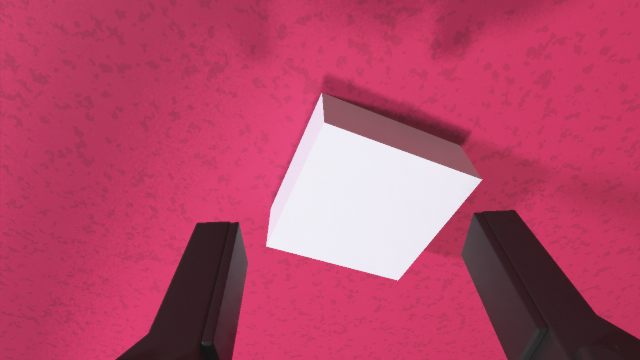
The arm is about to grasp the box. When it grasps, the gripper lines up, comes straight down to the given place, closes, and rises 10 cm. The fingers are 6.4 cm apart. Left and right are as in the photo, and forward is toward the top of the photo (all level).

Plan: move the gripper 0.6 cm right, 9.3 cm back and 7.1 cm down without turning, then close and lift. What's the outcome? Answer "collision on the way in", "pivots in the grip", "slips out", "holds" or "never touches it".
collision on the way in
